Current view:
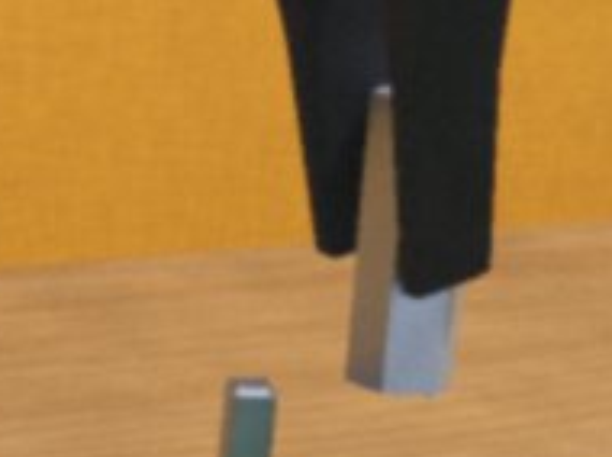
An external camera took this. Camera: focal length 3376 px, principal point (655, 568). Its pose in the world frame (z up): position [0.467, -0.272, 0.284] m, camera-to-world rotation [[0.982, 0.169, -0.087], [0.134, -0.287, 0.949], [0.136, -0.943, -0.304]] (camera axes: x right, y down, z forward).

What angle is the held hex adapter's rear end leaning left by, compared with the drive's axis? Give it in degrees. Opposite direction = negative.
1
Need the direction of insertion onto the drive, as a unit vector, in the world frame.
[0.00, 0.00, -1.00]
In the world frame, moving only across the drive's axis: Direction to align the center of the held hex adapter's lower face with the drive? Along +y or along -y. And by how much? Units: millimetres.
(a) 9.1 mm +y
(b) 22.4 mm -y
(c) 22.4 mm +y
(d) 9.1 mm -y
d
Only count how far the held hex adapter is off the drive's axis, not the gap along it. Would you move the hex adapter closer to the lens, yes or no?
Yes
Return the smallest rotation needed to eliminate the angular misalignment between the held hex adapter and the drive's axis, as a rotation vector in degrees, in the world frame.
[3, 2, 0]
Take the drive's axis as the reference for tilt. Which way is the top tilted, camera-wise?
Away from the camera.
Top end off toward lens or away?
away
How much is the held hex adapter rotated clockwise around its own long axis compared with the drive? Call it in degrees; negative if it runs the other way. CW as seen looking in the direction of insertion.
1
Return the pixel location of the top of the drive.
(252, 382)
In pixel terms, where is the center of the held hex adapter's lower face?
(398, 385)
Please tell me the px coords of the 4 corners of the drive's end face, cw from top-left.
(230, 376), (266, 378), (274, 388), (237, 387)
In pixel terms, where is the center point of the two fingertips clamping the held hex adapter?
(403, 265)
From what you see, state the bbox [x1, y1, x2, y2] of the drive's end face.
[230, 376, 274, 388]
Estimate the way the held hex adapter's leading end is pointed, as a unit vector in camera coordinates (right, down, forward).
[-0.12, 0.96, 0.25]
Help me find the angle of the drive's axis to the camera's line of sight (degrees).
75
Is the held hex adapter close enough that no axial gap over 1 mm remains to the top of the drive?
Yes
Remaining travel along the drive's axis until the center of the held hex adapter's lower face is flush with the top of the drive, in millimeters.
0.6 mm
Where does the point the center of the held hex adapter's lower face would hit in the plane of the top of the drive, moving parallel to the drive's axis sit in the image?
(397, 389)
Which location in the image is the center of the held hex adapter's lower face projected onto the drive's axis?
(252, 378)
